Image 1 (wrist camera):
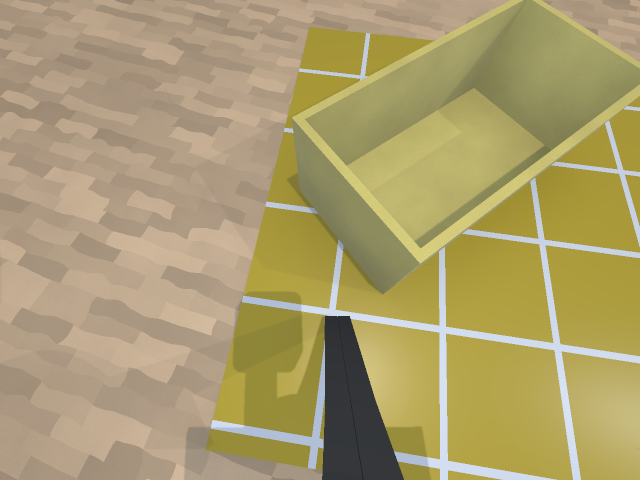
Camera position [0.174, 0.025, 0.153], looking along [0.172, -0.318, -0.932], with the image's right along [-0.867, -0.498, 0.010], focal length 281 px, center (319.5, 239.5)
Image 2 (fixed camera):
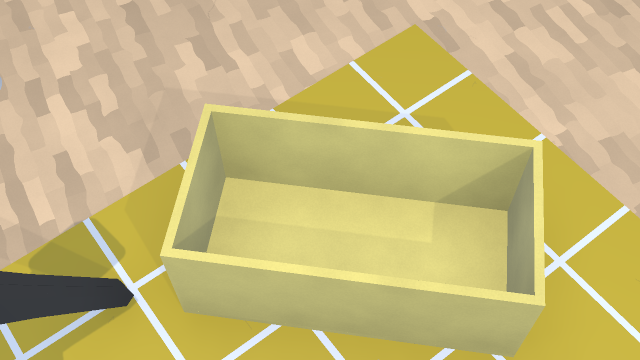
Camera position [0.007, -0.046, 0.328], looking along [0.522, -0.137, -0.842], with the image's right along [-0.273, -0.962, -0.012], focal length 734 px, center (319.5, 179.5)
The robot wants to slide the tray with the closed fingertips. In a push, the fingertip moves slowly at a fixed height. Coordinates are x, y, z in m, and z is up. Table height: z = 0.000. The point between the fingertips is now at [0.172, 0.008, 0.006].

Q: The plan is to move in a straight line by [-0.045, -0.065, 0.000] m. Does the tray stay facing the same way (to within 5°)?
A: No

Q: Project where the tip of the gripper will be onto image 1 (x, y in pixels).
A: [465, 256]

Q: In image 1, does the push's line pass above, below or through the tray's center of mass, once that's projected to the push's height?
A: Below it
